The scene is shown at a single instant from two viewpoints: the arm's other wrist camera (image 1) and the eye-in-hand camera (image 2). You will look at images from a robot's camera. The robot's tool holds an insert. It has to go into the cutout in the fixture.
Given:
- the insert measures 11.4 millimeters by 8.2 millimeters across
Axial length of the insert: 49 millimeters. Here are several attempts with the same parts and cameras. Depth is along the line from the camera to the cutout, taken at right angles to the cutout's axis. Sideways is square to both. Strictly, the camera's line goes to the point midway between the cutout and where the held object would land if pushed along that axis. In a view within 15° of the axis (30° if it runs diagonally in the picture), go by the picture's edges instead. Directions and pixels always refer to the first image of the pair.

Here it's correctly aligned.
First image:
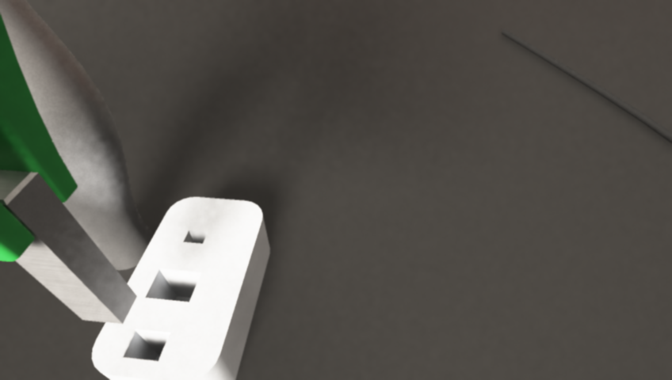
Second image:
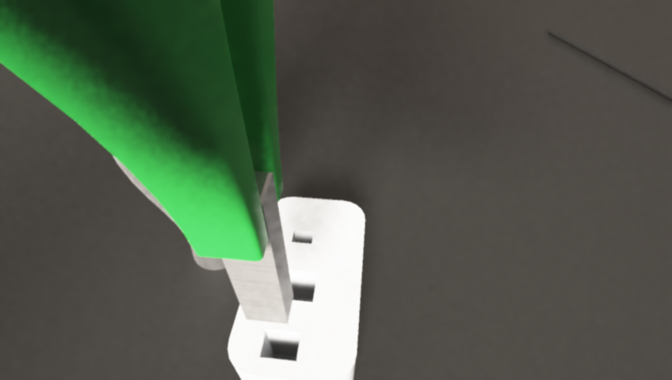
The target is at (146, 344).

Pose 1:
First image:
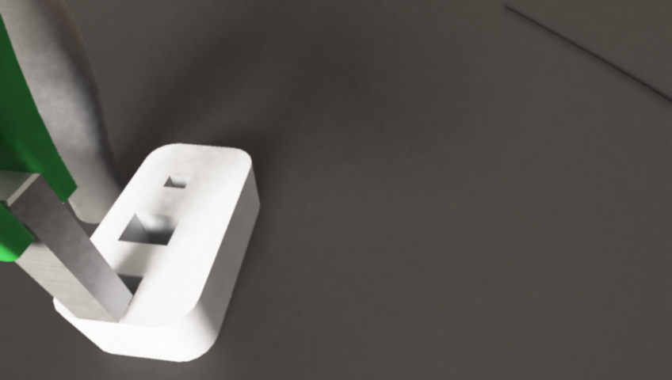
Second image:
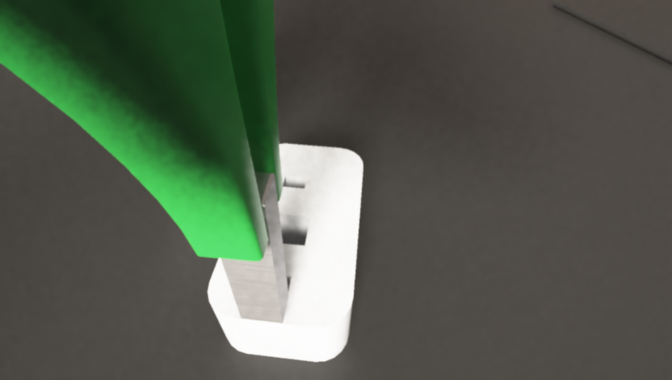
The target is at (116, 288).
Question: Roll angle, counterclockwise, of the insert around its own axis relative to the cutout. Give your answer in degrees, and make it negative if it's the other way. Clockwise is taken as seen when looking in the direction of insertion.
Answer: 0
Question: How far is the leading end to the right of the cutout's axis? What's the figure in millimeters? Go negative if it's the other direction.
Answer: -4.9
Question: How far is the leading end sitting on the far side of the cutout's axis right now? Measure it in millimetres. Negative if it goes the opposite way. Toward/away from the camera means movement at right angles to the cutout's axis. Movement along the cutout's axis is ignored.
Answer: -4.4
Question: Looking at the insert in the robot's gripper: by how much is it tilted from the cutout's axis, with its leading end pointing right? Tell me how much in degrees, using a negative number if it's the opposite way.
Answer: -1
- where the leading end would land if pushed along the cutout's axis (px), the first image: (108, 309)

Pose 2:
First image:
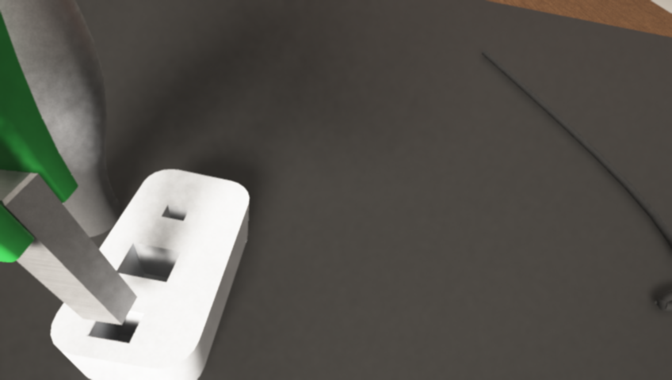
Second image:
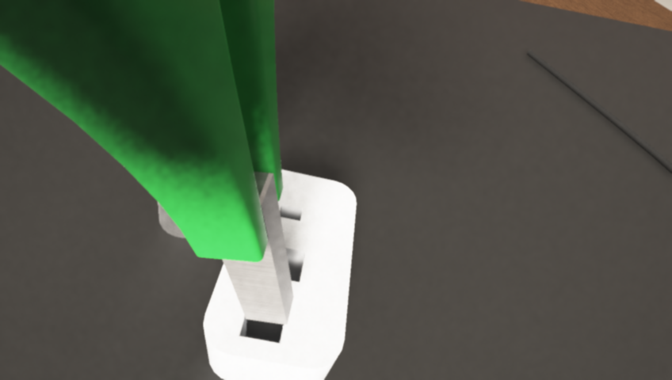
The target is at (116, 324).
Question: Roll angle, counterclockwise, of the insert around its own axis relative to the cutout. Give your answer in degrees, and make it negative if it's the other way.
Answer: -2
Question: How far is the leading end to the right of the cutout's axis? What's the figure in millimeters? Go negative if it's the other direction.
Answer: 1.0
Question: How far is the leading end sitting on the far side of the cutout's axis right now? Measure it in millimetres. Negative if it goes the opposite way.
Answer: -1.1
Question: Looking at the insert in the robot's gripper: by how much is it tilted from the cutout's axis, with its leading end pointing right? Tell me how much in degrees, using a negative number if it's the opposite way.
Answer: 7
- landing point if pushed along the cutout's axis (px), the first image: (121, 325)

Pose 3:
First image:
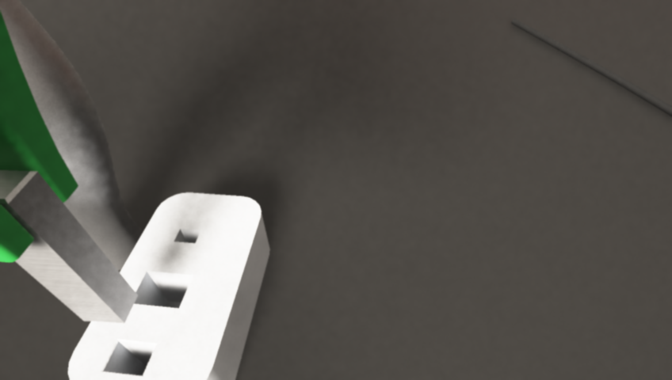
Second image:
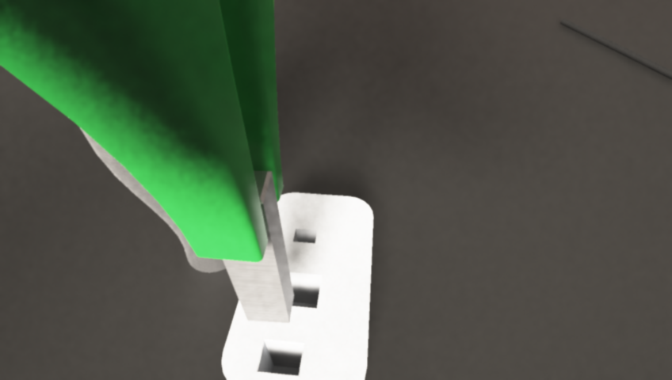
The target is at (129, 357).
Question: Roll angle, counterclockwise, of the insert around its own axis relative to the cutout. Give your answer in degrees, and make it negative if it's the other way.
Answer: 2
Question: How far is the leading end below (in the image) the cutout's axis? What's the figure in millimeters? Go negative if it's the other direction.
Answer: -5.4
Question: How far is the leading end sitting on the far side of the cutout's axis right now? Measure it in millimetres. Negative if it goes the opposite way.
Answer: 5.9
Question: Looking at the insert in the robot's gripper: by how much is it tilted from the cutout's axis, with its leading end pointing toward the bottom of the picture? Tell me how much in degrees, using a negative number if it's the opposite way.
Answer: 0
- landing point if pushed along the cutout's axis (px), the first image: (134, 330)

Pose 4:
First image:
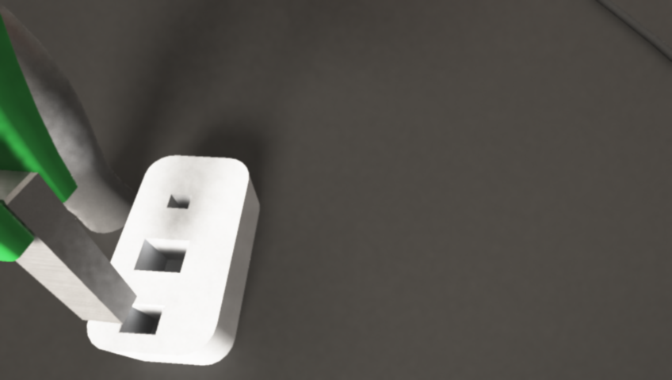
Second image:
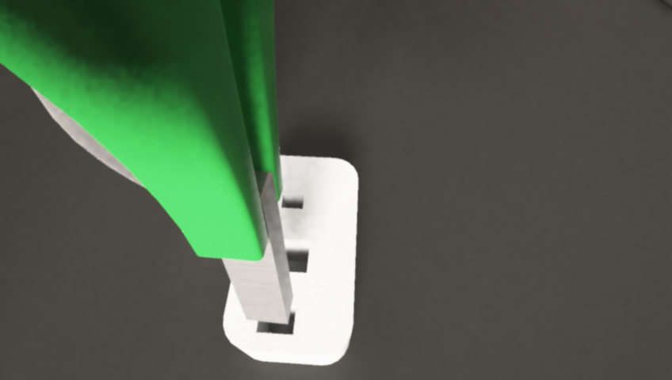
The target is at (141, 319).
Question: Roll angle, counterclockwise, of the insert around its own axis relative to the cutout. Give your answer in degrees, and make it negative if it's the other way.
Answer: -2
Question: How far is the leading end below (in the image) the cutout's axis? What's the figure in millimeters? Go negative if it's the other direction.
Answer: 0.9
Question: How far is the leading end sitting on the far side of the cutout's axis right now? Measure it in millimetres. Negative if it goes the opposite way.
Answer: -1.6
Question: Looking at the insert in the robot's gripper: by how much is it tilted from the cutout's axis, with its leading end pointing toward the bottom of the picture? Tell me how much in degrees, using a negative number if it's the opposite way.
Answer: 12
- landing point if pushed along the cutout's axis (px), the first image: (143, 323)
